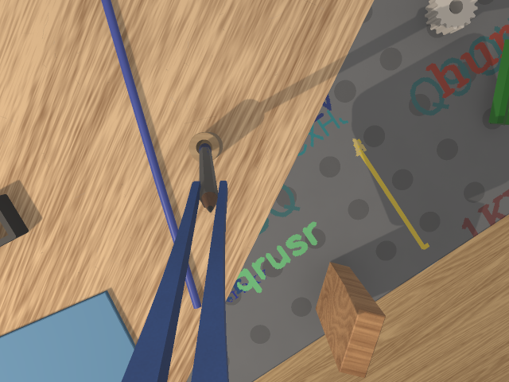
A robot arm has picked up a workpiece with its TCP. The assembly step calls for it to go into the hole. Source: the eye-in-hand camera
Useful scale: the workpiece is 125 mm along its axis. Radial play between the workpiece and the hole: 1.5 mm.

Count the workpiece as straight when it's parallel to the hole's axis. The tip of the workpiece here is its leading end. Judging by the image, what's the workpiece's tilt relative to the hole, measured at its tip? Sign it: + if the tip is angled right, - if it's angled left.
-7°
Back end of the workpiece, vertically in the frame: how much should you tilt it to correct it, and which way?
8°, up
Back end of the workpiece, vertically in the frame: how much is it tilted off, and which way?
8°, down
